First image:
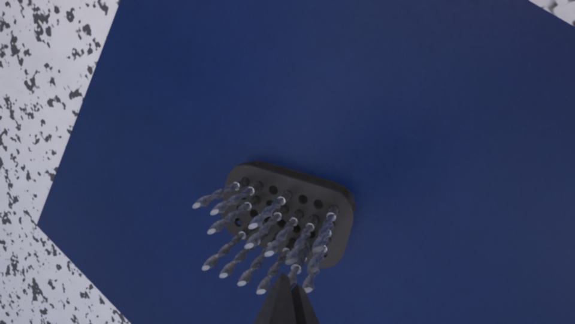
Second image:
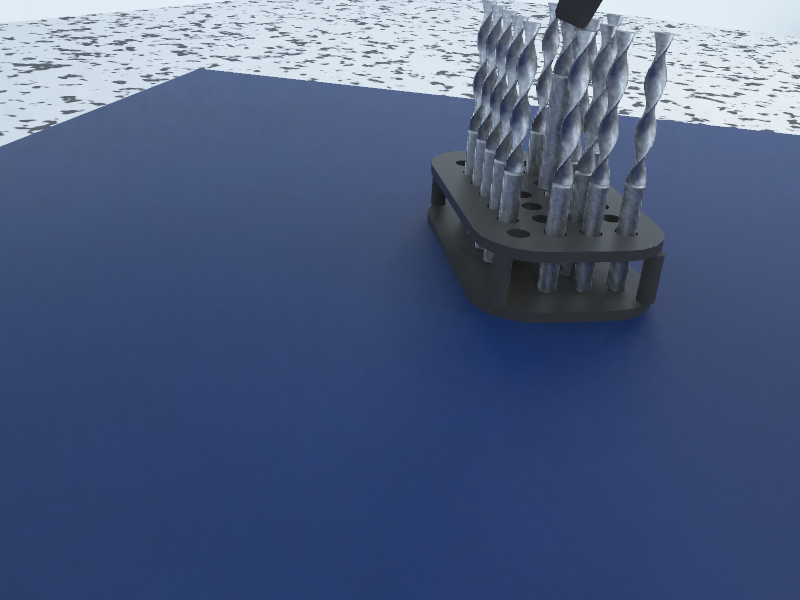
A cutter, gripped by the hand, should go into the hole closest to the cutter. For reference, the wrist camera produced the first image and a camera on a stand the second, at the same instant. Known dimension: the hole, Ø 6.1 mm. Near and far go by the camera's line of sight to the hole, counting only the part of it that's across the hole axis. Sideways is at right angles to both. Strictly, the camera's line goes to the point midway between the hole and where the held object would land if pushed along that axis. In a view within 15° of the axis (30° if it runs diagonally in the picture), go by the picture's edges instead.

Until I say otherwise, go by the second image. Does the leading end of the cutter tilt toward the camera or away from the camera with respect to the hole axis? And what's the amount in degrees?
3° away
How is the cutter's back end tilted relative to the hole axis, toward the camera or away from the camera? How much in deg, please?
3° toward
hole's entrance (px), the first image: (310, 233)
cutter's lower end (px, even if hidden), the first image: (307, 239)
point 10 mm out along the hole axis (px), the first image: (307, 240)
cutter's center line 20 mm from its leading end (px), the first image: (300, 257)
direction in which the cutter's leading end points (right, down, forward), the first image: [0.26, -0.19, 0.95]
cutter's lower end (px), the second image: (547, 188)
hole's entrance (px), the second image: (543, 219)
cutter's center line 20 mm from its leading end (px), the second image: (557, 115)
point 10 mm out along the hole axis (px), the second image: (548, 184)
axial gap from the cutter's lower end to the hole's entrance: 9 mm
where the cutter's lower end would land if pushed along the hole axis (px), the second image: (542, 219)
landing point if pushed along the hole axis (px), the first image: (311, 233)
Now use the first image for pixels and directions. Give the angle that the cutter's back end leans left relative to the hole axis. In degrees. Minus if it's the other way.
-3
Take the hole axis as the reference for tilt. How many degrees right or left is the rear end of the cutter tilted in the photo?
3° right.
